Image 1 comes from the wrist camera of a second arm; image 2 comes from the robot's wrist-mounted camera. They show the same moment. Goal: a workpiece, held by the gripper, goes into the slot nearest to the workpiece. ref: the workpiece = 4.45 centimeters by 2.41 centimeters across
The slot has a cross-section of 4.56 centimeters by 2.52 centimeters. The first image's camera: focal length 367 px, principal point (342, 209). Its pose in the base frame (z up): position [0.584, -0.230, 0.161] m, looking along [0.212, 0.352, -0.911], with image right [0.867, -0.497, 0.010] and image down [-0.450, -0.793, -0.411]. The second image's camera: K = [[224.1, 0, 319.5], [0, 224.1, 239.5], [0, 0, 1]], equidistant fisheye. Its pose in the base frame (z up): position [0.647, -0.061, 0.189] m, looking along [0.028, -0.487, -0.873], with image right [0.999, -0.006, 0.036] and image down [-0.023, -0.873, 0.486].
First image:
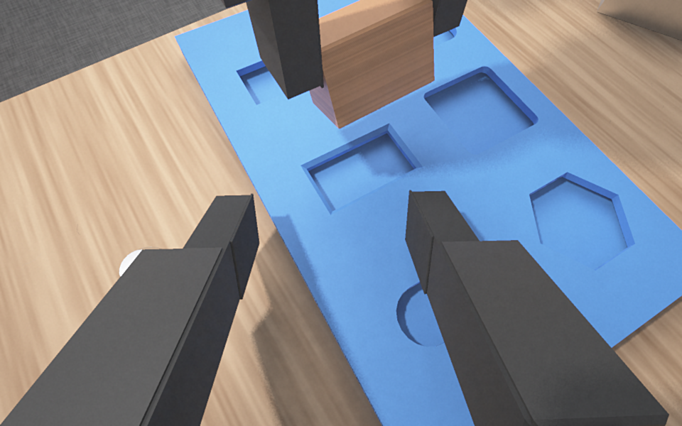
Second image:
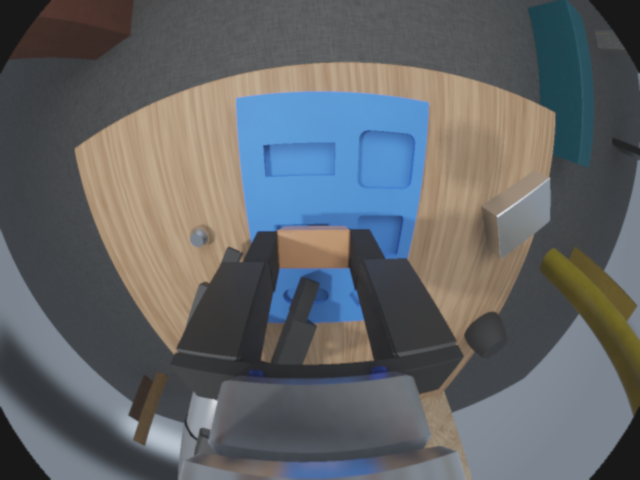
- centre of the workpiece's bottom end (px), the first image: (372, 94)
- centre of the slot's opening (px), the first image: (361, 166)
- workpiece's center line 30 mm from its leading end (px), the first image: (359, 19)
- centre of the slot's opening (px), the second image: (302, 238)
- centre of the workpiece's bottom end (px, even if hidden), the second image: (315, 242)
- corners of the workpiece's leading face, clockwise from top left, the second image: (286, 227), (343, 227), (343, 256), (287, 256)
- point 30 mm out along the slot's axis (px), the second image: (301, 257)
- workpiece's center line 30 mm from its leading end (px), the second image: (313, 249)
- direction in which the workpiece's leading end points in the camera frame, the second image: [0.02, -0.14, 0.99]
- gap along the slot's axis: 29.5 mm
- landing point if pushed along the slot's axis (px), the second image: (314, 225)
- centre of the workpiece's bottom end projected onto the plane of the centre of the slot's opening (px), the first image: (367, 136)
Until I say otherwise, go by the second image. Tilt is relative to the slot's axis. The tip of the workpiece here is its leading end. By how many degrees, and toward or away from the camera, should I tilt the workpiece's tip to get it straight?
20.7 degrees, toward the camera.
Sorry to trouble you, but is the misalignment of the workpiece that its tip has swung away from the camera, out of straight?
Yes
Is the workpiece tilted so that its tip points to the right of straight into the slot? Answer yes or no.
yes
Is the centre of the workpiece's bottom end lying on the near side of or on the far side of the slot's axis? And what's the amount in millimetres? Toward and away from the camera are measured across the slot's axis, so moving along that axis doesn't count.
near side, 13.7 mm
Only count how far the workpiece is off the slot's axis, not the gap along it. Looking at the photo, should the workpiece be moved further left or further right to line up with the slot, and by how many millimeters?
Further left, 10.4 mm
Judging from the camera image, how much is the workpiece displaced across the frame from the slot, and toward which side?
10.4 mm toward the right
